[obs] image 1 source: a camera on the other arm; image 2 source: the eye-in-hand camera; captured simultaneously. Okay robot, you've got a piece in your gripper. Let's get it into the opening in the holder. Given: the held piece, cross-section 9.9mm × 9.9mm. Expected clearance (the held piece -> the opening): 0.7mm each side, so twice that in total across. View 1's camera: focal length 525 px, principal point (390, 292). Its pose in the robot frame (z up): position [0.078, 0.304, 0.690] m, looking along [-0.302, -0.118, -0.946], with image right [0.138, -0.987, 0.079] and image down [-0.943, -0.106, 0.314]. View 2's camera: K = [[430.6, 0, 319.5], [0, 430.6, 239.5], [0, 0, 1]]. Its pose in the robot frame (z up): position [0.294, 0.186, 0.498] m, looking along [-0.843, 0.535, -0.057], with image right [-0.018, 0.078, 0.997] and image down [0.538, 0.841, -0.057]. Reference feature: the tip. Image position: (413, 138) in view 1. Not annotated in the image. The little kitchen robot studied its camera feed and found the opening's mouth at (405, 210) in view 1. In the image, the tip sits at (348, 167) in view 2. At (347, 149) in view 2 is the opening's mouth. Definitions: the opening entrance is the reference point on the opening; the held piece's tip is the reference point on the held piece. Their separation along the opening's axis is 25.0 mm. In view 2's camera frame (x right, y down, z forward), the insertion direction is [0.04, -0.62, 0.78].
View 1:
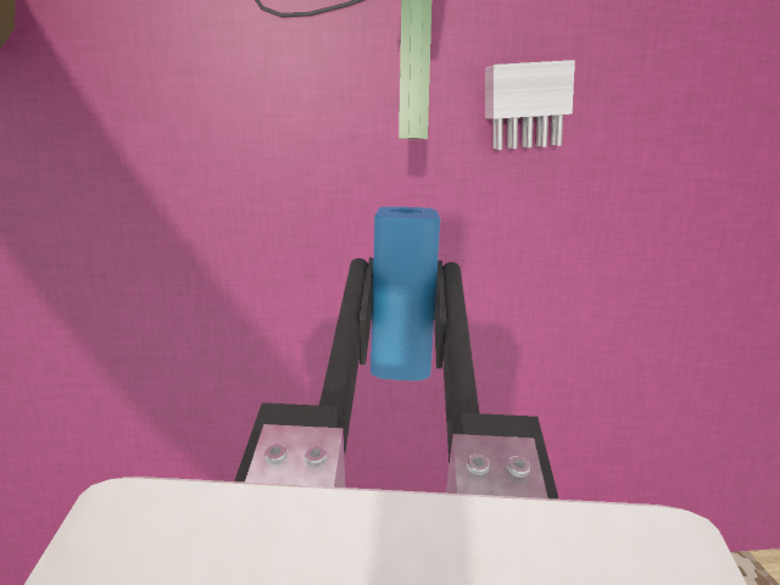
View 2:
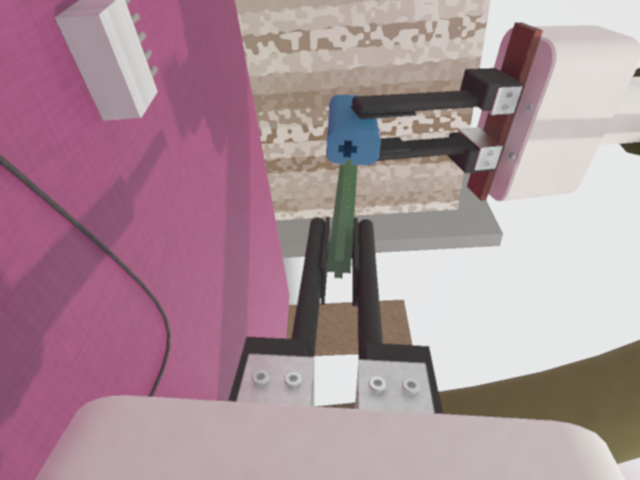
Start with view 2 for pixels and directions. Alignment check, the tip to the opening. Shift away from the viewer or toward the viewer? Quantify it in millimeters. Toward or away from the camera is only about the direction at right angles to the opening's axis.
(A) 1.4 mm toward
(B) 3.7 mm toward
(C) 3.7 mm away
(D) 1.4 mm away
D
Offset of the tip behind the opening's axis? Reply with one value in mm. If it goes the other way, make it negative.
-1.4
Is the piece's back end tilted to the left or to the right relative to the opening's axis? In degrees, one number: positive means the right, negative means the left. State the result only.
-3.3
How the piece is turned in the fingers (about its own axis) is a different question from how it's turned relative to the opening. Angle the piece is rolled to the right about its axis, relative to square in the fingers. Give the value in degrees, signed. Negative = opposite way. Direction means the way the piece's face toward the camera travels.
0.1
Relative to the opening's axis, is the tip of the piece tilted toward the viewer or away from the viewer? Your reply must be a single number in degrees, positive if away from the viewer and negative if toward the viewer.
-1.0
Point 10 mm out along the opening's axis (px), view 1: (407, 182)
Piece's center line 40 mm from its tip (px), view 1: (416, 12)
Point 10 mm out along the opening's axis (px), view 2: (347, 157)
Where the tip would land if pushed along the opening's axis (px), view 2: (348, 146)
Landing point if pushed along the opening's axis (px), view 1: (409, 211)
